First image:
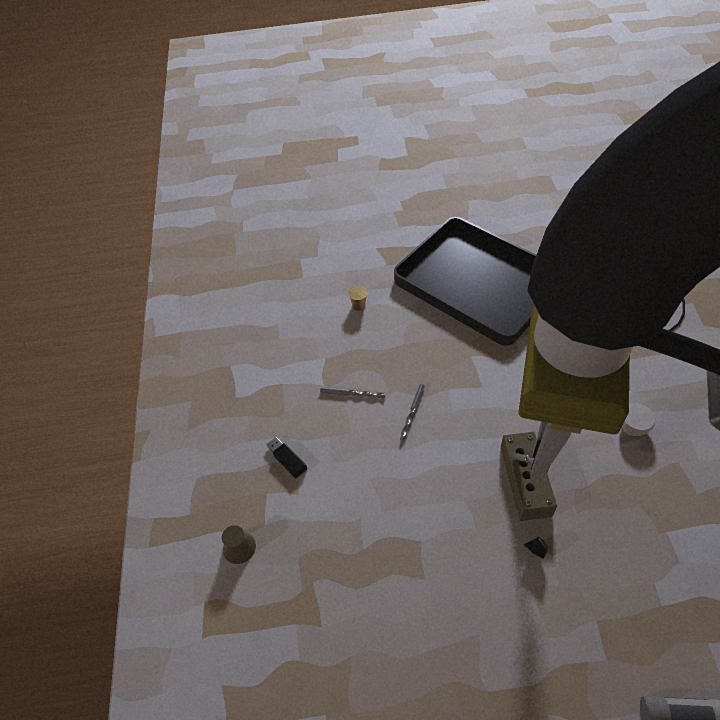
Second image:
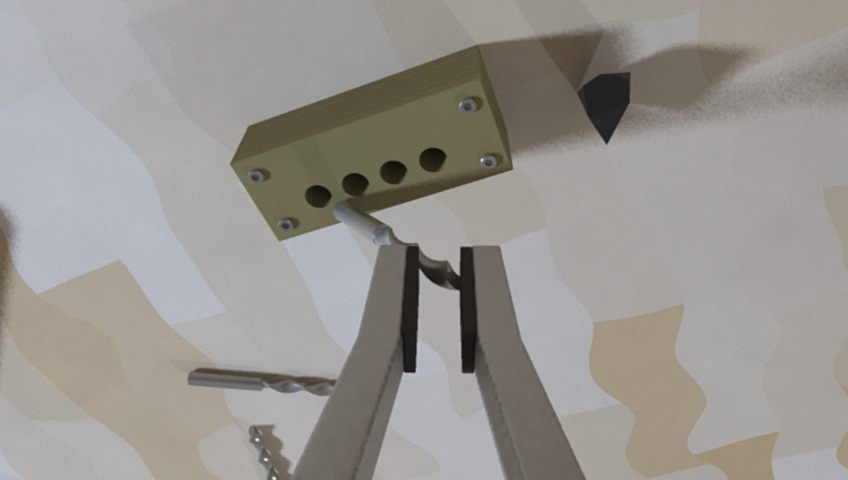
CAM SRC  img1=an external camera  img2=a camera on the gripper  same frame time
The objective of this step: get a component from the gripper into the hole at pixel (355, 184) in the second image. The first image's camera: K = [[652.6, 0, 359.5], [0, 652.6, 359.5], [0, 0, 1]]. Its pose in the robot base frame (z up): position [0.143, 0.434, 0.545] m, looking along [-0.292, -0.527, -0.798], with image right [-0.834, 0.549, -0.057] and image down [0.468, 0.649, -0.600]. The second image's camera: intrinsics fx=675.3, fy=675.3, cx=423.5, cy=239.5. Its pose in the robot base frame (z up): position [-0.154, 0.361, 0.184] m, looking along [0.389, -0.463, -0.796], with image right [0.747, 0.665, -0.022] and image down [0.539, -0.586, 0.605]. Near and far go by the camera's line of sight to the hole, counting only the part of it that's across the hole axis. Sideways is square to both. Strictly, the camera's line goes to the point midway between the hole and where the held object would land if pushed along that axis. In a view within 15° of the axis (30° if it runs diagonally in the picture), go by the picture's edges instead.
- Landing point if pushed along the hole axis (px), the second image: (342,207)
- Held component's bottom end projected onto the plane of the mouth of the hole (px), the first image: (515,457)
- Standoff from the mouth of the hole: 1.5 mm
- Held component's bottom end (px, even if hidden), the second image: (341,210)
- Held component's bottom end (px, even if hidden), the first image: (515,456)
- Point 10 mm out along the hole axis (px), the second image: (351,204)
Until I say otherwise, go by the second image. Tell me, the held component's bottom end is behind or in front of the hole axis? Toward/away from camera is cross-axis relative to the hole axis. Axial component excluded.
Behind
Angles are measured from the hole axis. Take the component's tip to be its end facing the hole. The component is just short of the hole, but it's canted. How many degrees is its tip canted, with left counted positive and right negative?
+23°
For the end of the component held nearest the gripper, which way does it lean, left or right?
right
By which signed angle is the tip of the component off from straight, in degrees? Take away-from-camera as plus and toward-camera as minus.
+27°
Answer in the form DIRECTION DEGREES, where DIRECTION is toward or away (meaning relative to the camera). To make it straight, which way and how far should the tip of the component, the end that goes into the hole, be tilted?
toward 27
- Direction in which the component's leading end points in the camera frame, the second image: [-0.45, -0.26, 0.85]
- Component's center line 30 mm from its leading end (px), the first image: (528,459)
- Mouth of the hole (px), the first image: (523,463)
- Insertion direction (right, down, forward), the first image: [0.06, 0.60, 0.80]
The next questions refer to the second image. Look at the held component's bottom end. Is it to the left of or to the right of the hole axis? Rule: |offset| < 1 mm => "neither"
Left
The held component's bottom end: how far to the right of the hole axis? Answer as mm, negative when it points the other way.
-2.4
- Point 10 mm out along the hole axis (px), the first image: (525,457)
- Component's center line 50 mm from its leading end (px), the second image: (420,258)
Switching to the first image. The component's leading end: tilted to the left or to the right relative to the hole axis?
Left
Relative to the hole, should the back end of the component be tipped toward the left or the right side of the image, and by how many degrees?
Toward the left side, 22 degrees
